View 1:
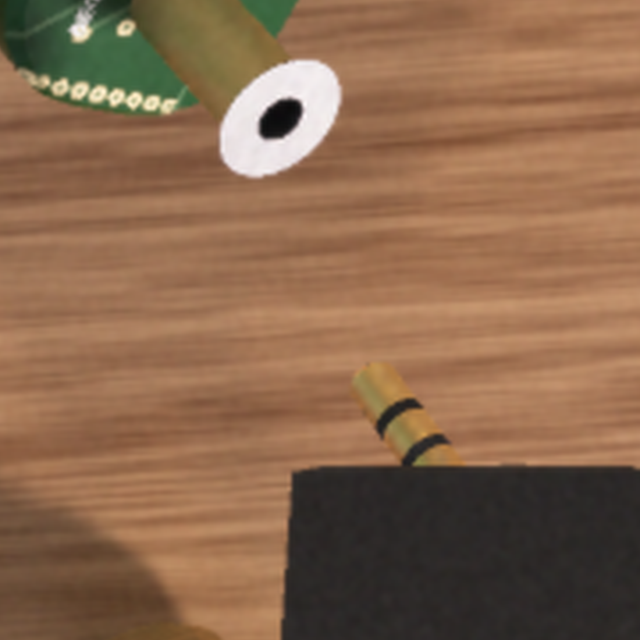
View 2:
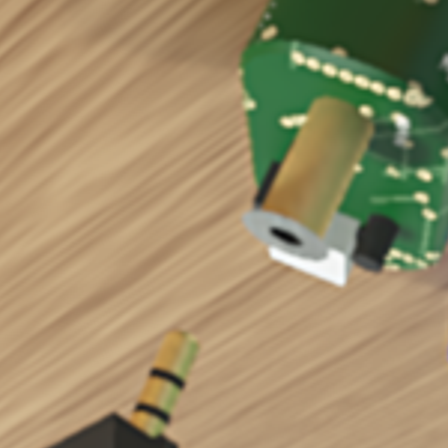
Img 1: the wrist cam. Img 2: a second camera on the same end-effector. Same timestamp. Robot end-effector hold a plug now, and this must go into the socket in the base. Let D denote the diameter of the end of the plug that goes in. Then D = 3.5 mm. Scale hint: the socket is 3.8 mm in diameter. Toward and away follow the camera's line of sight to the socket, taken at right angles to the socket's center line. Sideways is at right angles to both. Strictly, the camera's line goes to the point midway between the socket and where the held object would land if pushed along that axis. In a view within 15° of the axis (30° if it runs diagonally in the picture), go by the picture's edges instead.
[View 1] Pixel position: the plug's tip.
(367, 375)
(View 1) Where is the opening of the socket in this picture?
(280, 118)
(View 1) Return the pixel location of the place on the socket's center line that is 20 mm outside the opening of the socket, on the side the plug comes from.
(442, 301)
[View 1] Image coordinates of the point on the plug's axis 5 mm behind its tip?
(404, 425)
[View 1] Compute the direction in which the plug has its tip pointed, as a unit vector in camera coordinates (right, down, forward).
[-0.52, -0.68, 0.51]
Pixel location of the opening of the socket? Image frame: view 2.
(286, 236)
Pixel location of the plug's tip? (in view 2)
(185, 336)
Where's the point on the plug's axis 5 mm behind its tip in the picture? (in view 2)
(165, 384)
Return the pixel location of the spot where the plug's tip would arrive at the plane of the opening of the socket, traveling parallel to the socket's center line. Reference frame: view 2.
(258, 188)
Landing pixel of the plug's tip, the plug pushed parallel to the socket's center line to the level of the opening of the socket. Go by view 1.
(243, 228)
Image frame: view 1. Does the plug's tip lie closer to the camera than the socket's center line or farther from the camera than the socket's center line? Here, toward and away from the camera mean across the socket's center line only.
Farther
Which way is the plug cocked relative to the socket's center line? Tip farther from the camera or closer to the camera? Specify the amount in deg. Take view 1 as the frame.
Farther, 2.3 degrees
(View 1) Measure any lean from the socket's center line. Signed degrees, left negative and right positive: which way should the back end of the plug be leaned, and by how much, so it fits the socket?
+3.0°
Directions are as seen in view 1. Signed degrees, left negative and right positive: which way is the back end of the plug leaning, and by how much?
-3.0°
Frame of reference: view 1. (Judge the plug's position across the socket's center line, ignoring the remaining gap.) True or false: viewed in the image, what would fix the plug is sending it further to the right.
True
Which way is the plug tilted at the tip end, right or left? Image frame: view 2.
Left
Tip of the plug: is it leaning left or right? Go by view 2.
Left.
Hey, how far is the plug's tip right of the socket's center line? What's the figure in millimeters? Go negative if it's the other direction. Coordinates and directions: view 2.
-4
